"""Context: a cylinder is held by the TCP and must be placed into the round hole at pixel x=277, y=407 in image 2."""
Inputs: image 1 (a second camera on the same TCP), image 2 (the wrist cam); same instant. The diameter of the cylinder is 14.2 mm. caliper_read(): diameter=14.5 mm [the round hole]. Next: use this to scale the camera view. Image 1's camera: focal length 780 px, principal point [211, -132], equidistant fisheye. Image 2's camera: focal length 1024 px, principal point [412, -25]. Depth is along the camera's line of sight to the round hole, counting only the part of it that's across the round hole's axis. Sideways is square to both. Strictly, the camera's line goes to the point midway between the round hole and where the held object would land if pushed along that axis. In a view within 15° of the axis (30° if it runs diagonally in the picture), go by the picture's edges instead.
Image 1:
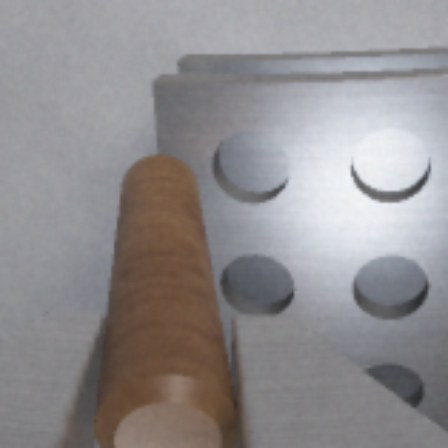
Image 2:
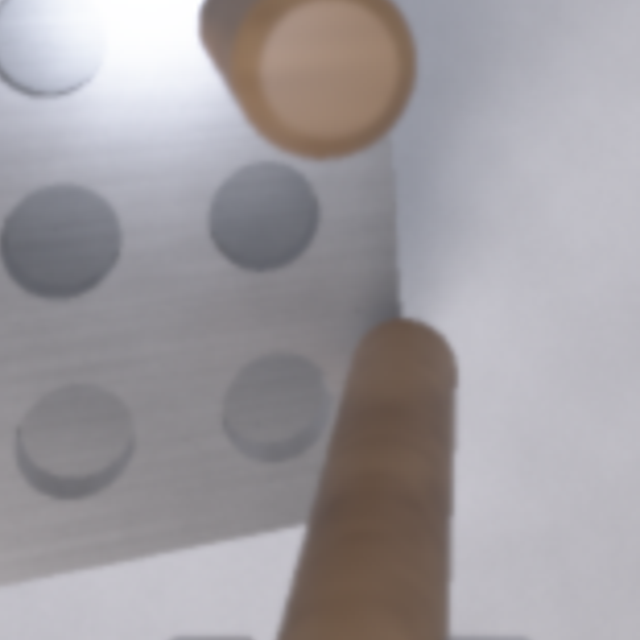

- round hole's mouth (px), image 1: [250, 168]
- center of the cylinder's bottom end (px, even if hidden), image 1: [159, 186]
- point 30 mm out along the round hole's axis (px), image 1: [212, 238]
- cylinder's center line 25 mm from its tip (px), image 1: [161, 238]
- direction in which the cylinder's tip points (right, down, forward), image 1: [-0.07, 0.06, 1.00]
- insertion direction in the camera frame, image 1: [0.24, 0.01, 0.97]
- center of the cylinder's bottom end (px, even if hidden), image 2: [405, 363]
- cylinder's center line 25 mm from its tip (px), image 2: [390, 464]
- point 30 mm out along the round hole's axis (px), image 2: [312, 529]
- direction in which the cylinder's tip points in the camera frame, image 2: [0.06, -0.06, 1.00]
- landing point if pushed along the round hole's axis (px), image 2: [402, 359]
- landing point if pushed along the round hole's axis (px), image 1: [162, 183]

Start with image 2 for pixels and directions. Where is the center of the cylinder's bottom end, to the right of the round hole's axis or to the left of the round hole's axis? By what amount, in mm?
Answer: 17 mm right

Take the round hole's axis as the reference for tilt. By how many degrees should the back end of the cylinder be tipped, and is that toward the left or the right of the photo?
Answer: 17°, toward the right.

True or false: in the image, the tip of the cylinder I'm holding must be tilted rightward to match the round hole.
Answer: False

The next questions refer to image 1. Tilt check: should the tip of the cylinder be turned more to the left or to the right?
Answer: right

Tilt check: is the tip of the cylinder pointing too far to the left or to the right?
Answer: left

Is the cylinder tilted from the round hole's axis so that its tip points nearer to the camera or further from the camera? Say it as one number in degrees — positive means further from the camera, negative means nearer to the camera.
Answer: 12

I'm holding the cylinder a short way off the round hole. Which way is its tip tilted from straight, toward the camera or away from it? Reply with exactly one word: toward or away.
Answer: away
